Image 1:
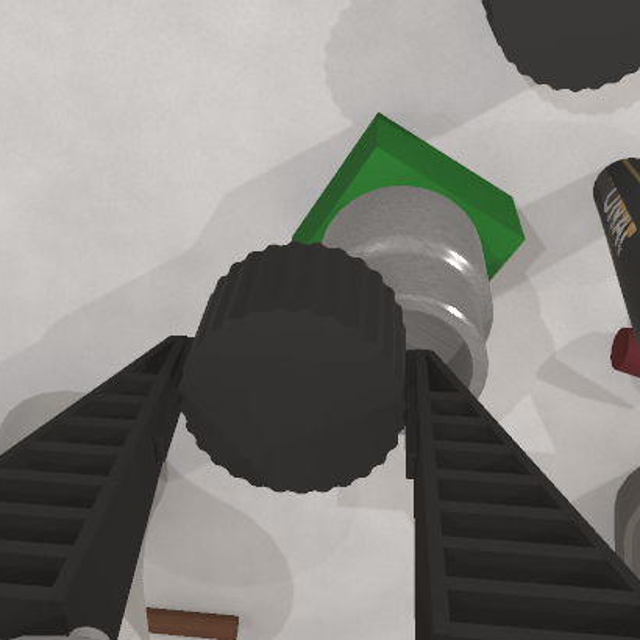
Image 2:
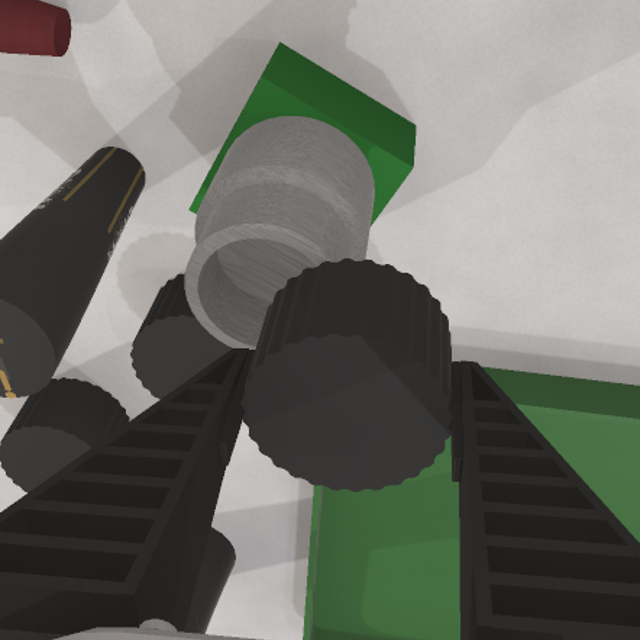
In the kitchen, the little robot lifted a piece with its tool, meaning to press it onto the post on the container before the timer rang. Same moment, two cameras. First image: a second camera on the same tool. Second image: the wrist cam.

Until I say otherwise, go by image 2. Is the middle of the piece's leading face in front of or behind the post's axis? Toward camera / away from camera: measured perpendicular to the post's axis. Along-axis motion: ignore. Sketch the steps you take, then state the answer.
Image 2: leading end at (356, 338), post at (263, 296)
Image 1: leading end at (304, 331), post at (402, 369)
Let g be the gap along the axis, d the offset away from image 2's camera, and s the offset to the right in image 2
s ≈ 21.6 mm
In image 2 it looks 2.5 mm out along the axis: 0.6 g + 0.8 d - 0.08 s = 2.5
In image 1 it looks -7.7 mm out along the axis: 0.56 g - 0.79 d - 0.24 s = -7.7
Solving: g = 1.4 mm, d = 4.2 mm
Answer: behind

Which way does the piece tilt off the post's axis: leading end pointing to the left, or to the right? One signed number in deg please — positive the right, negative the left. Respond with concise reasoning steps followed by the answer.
Leading end at (356, 338)
20 mm back along its center line: (348, 400)
If it were straight, that would be at (347, 400)
The difference has a component of 0.4 px to the right
At about 5.09 px/mm, that's 0.4 / 5.09 = 0.1 mm
Its tail end leans asin(0.1 / 20) = 0° that way
Answer: 0

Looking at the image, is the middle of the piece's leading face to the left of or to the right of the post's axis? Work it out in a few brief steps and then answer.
Leading end at (356, 338), post at (263, 296)
Gap along the axis ≈ 1.4 mm
Pushed straight on, it lands at (357, 333)
Its miss has a component of 100.0 px to the right
Scale that way ≈ 4.64 px/mm
Offset = 100.0 / 4.64 = 21.6 mm
Answer: right

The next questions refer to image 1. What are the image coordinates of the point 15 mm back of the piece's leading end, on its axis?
(296, 373)

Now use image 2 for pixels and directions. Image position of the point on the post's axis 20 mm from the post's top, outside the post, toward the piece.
(244, 355)

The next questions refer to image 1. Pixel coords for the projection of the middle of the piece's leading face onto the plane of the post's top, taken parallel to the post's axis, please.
(304, 327)
